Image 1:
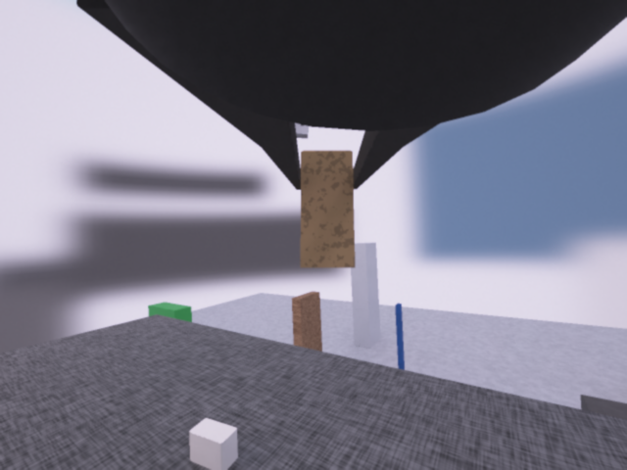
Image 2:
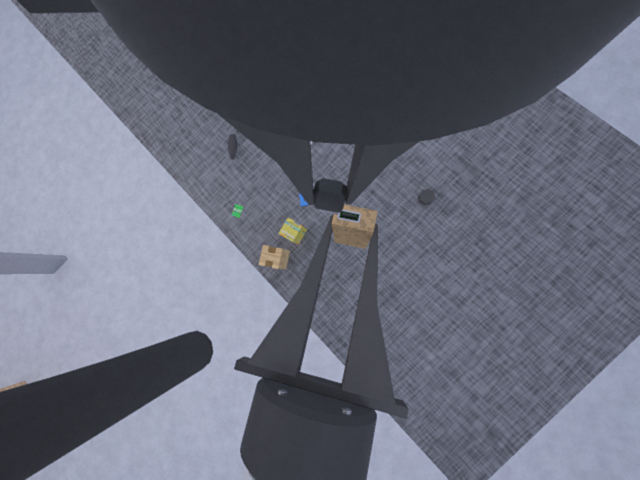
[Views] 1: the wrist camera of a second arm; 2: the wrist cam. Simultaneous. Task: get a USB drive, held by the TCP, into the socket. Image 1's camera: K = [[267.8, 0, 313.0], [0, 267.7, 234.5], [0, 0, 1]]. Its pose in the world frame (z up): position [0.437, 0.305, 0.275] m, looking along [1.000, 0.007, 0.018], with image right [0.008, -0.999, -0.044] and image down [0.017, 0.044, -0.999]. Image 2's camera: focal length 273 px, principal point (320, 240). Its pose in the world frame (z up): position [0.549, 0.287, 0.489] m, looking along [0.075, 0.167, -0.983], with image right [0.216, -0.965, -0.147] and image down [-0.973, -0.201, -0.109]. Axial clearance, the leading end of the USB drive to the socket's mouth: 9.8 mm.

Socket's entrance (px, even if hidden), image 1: (319, 154)
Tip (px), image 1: (296, 136)
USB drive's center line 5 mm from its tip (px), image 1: (297, 127)
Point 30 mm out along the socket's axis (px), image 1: (319, 102)
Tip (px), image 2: (328, 209)
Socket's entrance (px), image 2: (349, 215)
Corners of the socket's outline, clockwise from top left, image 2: (340, 210), (359, 214), (358, 221), (338, 217)
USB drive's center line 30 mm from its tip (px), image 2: (330, 190)
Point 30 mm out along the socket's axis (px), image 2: (350, 198)
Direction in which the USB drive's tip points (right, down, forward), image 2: [0.00, 0.21, 0.98]
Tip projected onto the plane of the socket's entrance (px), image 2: (329, 214)
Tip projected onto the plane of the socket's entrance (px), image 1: (296, 153)

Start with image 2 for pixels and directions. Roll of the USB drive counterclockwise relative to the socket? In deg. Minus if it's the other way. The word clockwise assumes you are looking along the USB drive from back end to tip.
2

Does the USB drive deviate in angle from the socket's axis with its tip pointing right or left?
Left

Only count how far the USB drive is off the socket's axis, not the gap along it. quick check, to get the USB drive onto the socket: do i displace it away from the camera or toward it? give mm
toward the camera, 1 mm

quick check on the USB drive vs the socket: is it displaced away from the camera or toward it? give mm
away from the camera, 1 mm

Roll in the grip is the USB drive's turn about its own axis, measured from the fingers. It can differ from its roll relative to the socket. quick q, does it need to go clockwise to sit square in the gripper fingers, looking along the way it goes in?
no

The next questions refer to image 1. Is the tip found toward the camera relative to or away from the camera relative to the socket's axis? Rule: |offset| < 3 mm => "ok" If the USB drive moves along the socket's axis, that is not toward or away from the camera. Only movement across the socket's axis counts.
ok

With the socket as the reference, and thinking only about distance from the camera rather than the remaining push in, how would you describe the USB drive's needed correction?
Further from the camera
